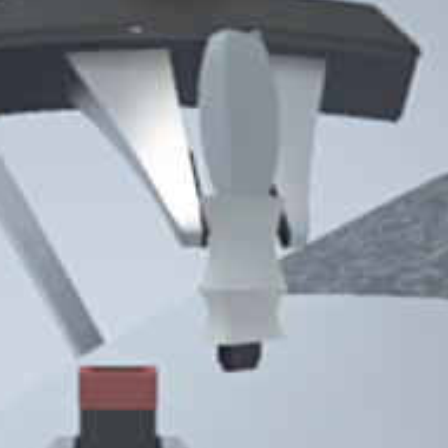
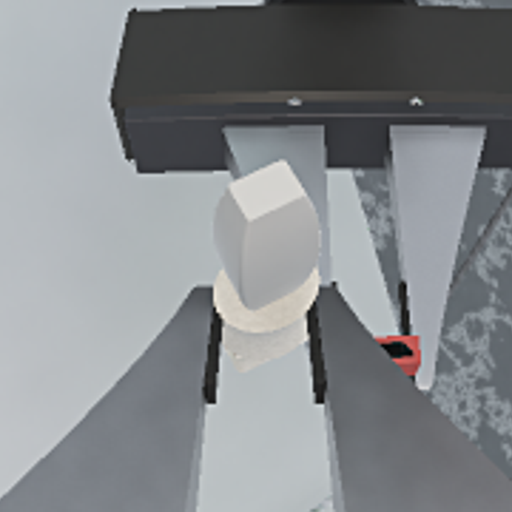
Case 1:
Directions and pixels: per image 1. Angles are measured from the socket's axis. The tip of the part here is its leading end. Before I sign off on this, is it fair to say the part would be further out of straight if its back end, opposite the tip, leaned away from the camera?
Yes

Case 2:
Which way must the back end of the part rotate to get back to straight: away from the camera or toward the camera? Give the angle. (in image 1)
Toward the camera, 5°

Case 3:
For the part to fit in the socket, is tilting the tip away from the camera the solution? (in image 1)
Yes

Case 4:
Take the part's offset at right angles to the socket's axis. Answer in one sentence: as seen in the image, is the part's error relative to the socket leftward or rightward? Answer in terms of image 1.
Its error is rightward.

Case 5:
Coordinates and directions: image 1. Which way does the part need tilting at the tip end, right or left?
Left

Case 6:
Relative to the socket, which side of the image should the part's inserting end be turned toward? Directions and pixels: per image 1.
Left

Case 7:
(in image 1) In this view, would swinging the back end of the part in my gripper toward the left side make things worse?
Yes
